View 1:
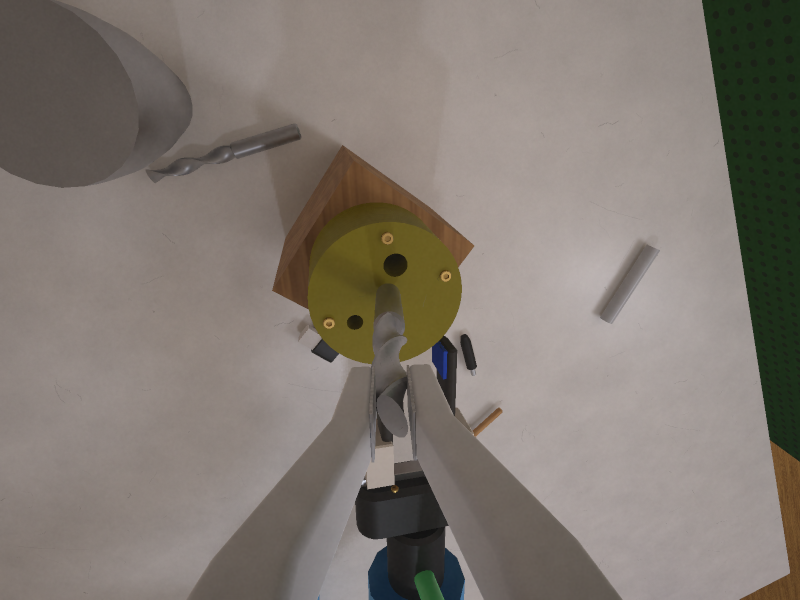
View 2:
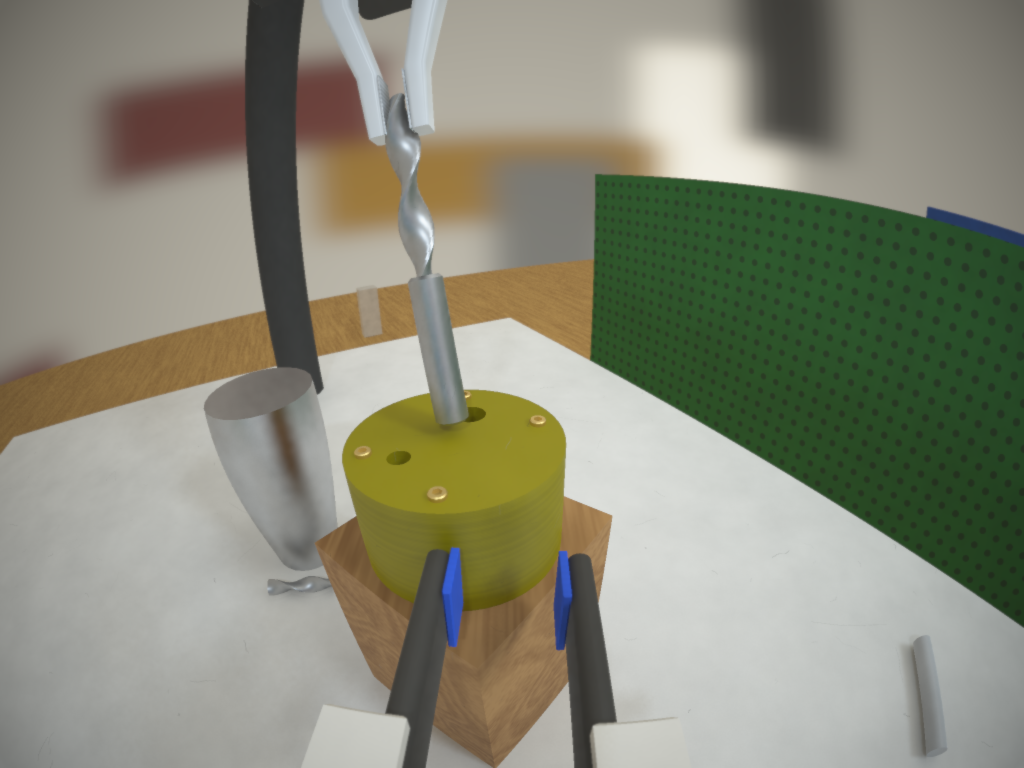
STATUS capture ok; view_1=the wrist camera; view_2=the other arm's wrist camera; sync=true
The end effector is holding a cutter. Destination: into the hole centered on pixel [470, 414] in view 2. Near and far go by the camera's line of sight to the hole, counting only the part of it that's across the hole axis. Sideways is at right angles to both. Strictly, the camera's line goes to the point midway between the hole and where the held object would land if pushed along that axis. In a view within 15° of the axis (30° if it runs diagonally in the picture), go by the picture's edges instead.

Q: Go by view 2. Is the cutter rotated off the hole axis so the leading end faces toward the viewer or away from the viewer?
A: toward

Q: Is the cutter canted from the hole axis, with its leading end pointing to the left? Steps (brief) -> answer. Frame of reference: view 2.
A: Leading end at (452, 421)
50 mm back along its center line: (425, 280)
If it were straight, that would be at (441, 281)
The difference has a component of 17.1 px to the left
At about 3.08 px/mm, that's 17.1 / 3.08 = 5.6 mm
Its rear end leans asin(5.6 / 50) = 6° that way, so its leading end points to the right
Answer: no

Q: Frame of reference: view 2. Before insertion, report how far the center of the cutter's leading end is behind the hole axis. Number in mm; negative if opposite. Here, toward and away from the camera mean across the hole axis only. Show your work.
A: View 2: leading end at (452, 421), hole at (470, 414)
View 1: leading end at (388, 294), hole at (395, 265)
Let g be the gap along the axis, d the offset away from view 2's camera, and s the offset to the right in view 2
s ≈ -6.6 mm
In view 2 it looks -2.0 mm out along the axis: 0.87 g + 0.48 d + 0.01 s = -2.0
In view 1 it looks 11.2 mm out along the axis: 0.37 g - 0.89 d + 0.25 s = 11.2
Solving: g = 4.7 mm, d = -12.5 mm
Answer: -12.5
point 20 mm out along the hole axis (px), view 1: (403, 280)
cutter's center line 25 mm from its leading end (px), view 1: (388, 308)
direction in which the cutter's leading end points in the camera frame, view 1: [-0.04, -0.25, 0.97]
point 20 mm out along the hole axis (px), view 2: (466, 366)
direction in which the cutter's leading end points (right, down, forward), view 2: [0.16, 0.95, 0.26]
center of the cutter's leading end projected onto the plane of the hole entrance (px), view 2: (453, 432)
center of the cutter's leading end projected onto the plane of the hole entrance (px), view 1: (386, 290)
